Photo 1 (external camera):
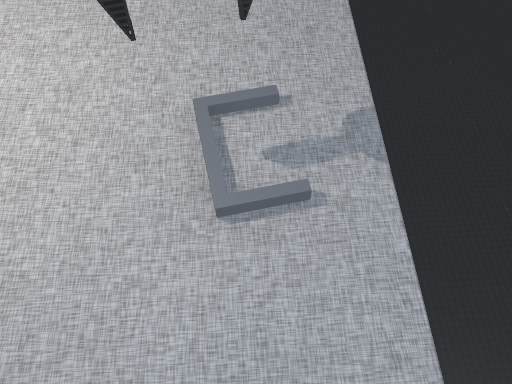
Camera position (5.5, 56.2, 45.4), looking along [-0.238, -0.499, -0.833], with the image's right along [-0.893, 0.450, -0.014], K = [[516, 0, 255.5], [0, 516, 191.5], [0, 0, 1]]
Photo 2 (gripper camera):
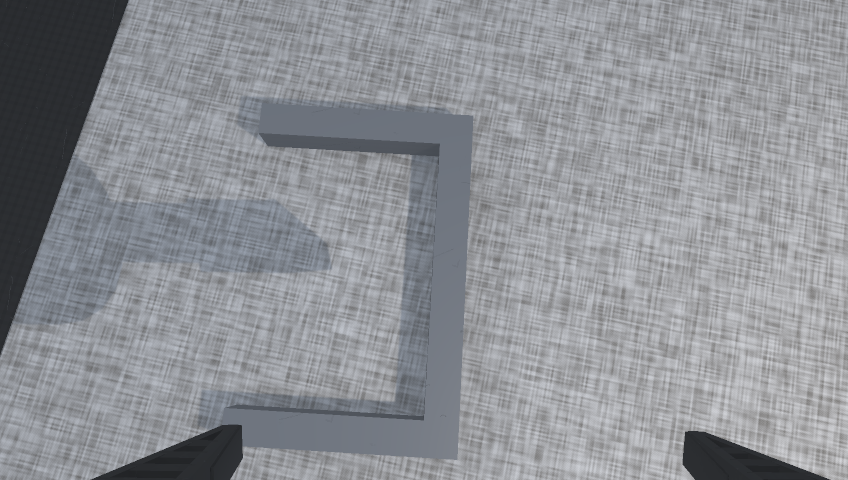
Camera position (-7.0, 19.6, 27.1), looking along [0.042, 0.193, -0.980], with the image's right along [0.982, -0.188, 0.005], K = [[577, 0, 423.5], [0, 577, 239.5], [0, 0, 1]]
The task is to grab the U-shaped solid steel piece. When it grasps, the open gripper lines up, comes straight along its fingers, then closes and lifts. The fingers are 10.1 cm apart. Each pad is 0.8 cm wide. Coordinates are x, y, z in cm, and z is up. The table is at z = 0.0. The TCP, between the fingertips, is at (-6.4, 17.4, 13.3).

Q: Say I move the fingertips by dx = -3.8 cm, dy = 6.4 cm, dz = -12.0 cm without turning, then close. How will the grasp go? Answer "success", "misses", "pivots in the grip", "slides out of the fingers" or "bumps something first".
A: bumps something first
